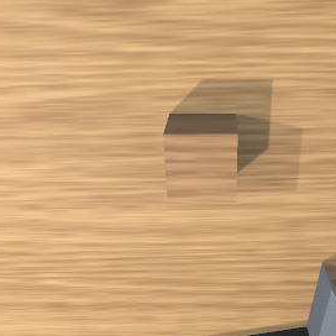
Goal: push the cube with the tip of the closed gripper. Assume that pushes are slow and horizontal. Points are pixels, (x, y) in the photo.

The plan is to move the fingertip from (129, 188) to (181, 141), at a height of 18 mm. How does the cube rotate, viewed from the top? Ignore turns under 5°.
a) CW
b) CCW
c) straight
a
